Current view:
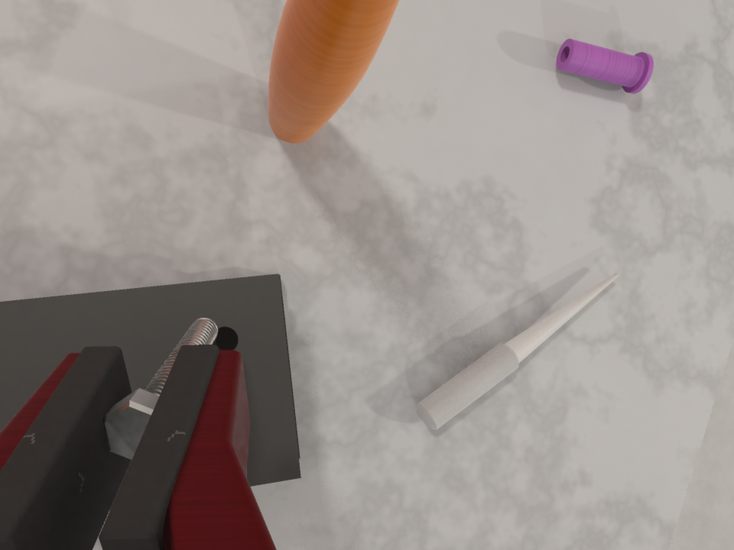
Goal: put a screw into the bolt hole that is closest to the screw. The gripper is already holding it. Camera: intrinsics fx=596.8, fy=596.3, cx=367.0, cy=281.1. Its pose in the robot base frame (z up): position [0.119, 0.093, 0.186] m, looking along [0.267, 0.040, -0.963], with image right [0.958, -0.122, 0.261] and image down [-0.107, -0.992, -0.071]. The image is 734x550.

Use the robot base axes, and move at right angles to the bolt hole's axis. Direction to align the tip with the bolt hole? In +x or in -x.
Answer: +x
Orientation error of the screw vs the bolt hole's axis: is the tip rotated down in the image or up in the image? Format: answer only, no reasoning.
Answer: up
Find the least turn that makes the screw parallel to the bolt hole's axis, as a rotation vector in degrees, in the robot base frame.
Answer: [-19, 11, -1]
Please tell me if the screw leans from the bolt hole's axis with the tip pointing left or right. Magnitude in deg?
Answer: right, 9 degrees
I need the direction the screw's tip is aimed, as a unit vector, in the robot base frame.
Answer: [0.26, 0.32, -0.91]
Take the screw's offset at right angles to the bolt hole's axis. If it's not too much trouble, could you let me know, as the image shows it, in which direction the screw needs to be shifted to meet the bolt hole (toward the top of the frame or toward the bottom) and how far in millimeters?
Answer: Toward the bottom of the frame, 2.9 mm
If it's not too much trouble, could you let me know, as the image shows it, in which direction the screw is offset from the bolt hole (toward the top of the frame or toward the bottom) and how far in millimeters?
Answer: Toward the top of the frame, 2.9 mm
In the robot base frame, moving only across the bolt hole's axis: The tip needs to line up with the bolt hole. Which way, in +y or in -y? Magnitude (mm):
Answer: -y, 3.3 mm
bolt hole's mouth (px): (224, 340)
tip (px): (204, 329)
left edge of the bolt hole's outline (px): (210, 340)
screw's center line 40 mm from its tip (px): (144, 421)
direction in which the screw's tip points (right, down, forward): [-0.03, -0.28, 0.96]
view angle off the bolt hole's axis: 3 degrees
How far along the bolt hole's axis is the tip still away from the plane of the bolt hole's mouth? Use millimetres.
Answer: Can't tell exactly when looking along the axis: probably 13 to 29 mm. A look from the side would settle it.
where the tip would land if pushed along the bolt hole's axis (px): (210, 328)
